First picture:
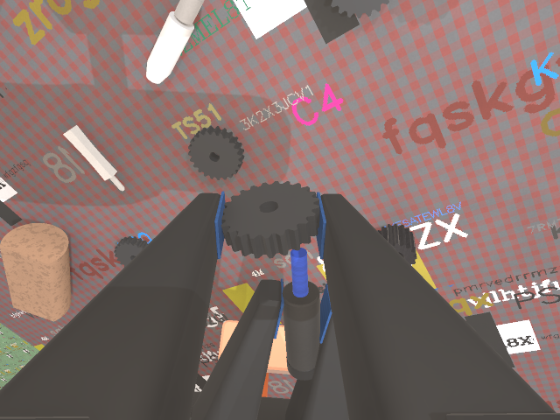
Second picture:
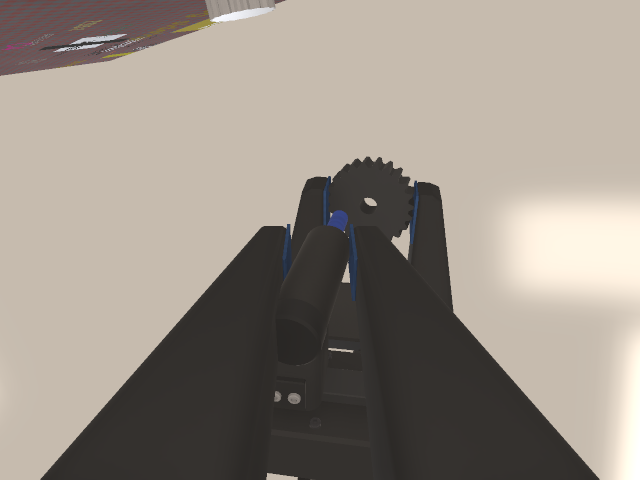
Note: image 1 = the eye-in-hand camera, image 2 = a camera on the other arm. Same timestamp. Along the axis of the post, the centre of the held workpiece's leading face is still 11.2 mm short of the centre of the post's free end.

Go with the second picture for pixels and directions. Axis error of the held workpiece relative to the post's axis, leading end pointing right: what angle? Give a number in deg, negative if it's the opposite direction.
-5
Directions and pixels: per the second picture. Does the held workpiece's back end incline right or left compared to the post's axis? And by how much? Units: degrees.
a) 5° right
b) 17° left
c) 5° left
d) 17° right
a
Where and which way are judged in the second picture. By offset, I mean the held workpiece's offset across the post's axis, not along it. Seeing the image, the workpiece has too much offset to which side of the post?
The right
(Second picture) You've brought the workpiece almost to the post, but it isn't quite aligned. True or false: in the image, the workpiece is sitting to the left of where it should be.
False
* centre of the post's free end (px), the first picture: [298, 252]
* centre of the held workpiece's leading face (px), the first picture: [272, 225]
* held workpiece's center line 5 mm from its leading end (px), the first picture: [269, 212]
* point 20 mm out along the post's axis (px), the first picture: [296, 199]
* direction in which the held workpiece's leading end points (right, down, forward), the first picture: [0.15, 0.82, 0.55]
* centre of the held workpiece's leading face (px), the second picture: [368, 206]
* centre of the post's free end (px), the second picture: [339, 217]
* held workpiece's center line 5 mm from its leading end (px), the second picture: [371, 200]
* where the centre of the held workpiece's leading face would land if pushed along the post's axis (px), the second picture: [363, 221]
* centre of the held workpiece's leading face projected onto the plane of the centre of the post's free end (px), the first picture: [275, 254]
